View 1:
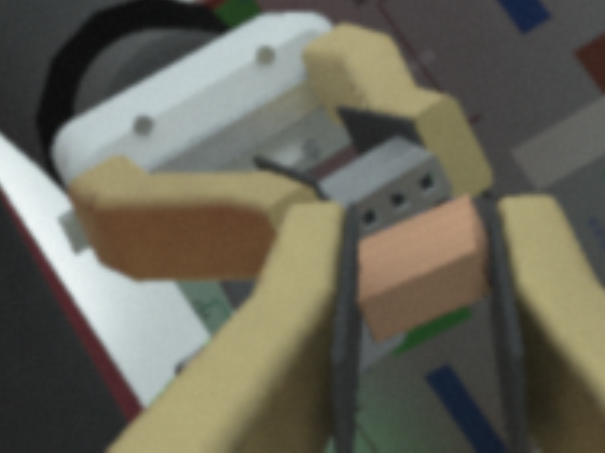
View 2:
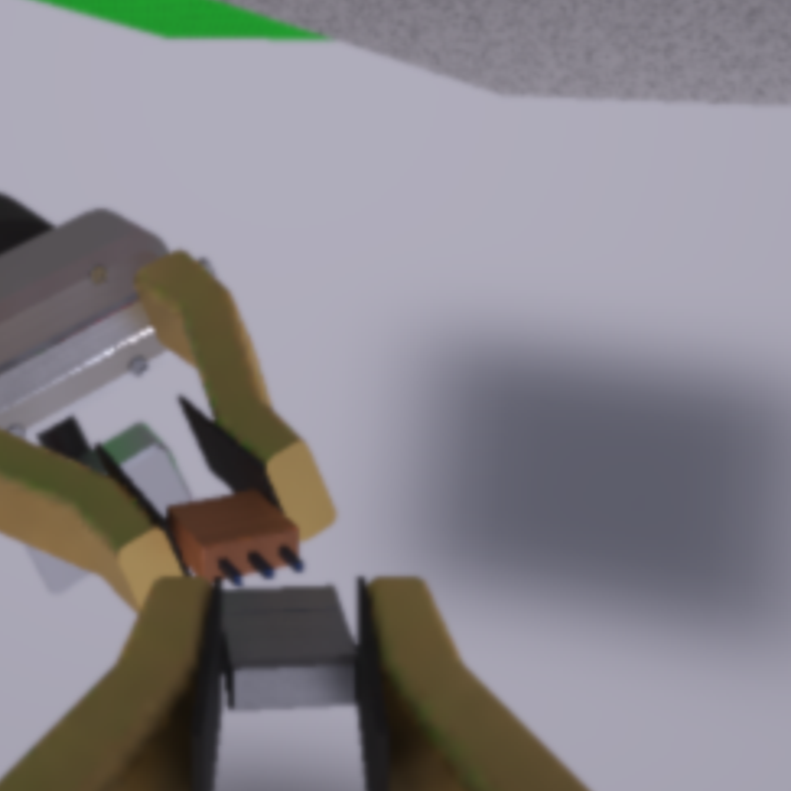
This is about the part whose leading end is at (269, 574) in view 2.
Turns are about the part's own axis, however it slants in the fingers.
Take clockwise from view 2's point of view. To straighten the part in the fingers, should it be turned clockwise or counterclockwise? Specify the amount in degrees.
counterclockwise, 22 deg

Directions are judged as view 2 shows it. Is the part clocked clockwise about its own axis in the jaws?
yes

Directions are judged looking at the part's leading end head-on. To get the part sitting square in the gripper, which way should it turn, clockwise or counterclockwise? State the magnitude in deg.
counterclockwise, 22 deg

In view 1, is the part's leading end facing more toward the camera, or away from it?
away

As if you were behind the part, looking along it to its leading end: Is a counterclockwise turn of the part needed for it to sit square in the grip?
no
